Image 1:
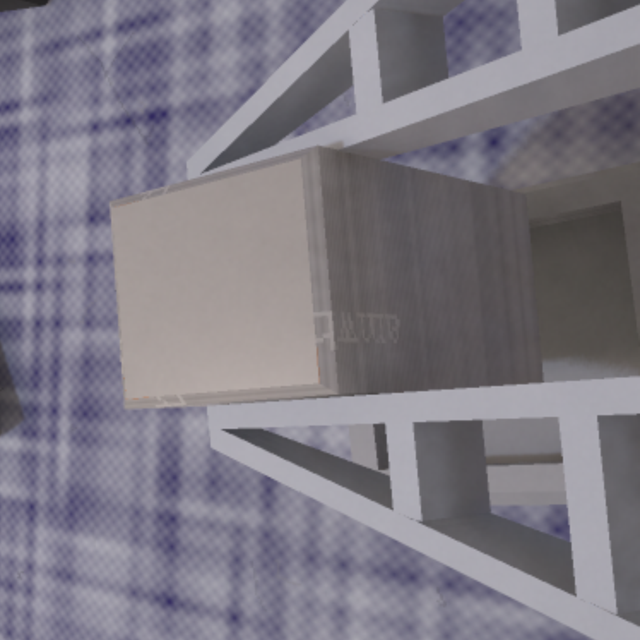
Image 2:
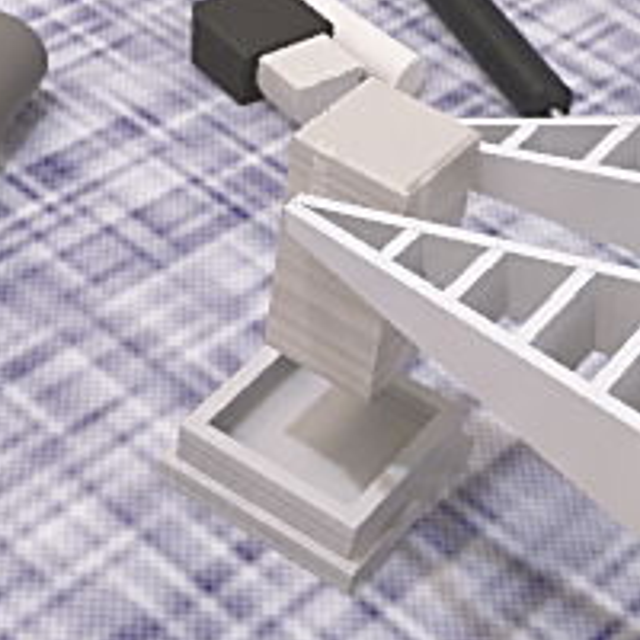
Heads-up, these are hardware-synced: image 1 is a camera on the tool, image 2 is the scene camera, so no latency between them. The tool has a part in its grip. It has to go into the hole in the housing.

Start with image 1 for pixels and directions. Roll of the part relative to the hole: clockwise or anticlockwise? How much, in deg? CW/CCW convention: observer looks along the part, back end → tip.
1 degree clockwise
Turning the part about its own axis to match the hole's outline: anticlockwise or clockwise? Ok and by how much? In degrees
1 degree anticlockwise
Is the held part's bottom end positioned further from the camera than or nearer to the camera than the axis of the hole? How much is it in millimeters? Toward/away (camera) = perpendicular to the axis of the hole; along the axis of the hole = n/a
1.1 mm further
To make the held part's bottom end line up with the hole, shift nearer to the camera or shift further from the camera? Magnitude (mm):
1.1 mm nearer
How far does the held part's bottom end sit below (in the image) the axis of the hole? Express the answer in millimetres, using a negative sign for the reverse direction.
-4.3
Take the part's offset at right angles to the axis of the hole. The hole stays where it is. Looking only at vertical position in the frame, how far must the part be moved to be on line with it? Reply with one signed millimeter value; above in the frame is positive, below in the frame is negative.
-4.3 mm
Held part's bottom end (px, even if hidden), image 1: (433, 304)
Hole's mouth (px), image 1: (489, 346)
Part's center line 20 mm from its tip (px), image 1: (338, 297)
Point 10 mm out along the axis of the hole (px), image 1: (449, 345)
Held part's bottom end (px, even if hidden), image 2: (350, 344)
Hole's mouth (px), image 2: (325, 416)
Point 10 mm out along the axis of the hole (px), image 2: (333, 371)
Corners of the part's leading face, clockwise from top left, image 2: (271, 346), (336, 290), (427, 342), (364, 402)
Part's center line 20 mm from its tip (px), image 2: (367, 247)
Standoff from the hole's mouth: 12.5 mm
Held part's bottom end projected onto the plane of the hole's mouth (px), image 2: (339, 400)
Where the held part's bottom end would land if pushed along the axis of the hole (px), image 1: (483, 308)
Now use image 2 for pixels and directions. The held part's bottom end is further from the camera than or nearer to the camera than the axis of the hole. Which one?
Further
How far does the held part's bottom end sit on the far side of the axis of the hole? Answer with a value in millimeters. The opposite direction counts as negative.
4.0
